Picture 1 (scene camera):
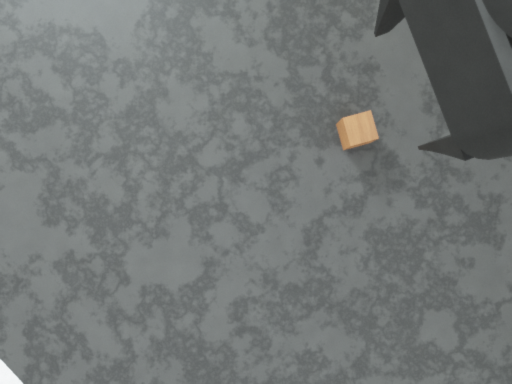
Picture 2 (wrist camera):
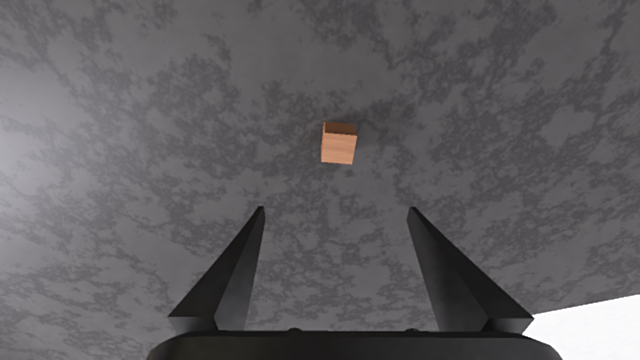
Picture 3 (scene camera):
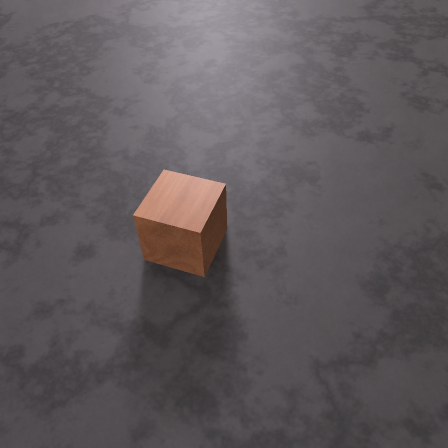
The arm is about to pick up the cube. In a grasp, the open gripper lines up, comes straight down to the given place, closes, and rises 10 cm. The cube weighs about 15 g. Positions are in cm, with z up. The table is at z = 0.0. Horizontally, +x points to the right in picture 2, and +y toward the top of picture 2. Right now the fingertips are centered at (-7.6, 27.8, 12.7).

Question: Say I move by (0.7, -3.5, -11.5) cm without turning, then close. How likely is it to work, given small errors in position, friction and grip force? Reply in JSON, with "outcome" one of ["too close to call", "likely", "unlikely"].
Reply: {"outcome": "unlikely"}

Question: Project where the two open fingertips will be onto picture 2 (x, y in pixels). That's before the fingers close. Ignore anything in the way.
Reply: (295, 167) and (376, 167)

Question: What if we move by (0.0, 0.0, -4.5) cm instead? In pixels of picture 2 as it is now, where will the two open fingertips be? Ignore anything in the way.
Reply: (275, 172) and (390, 173)

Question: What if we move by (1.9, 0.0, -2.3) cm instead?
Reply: (299, 190) and (426, 190)
